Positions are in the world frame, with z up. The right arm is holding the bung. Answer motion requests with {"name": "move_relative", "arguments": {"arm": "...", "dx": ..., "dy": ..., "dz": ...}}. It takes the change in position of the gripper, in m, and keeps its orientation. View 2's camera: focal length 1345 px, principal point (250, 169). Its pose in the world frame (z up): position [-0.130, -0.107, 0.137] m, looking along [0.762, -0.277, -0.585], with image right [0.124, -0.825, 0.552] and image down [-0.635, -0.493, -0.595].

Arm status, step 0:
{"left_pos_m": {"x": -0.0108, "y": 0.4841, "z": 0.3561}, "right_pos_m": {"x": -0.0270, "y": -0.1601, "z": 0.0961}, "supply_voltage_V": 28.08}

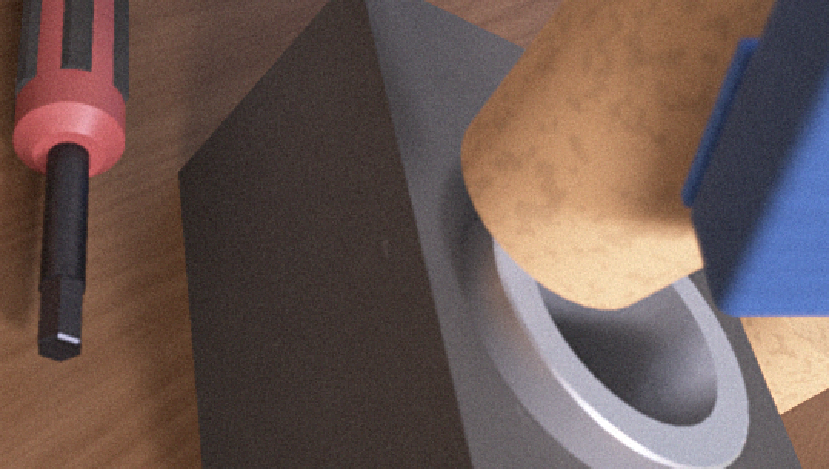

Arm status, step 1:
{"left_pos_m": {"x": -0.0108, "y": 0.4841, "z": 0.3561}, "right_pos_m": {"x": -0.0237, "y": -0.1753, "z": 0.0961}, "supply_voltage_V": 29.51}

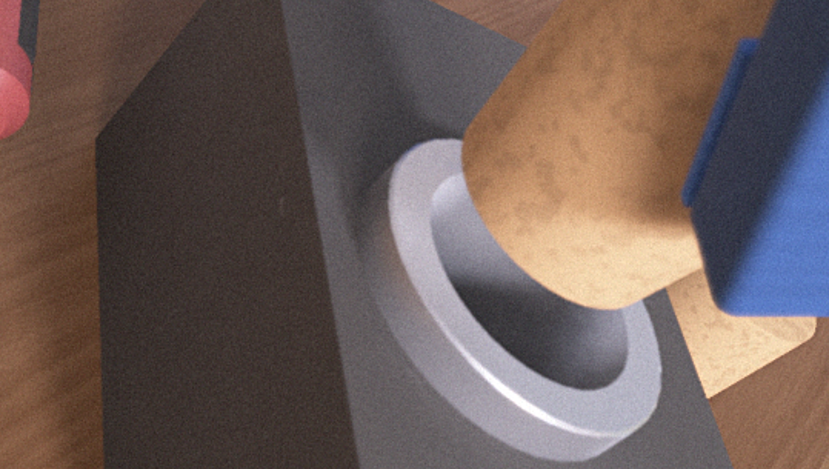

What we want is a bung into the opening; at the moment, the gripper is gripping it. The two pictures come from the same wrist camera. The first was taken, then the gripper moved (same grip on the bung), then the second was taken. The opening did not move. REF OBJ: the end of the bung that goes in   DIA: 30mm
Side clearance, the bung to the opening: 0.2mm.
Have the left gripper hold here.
{"name": "move_relative", "arguments": {"arm": "left", "dx": 0.0000, "dy": 0.0000, "dz": 0.0000}}

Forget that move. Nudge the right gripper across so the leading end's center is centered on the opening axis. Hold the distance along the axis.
{"name": "move_relative", "arguments": {"arm": "right", "dx": 0.0081, "dy": -0.0101, "dz": 0.0000}}
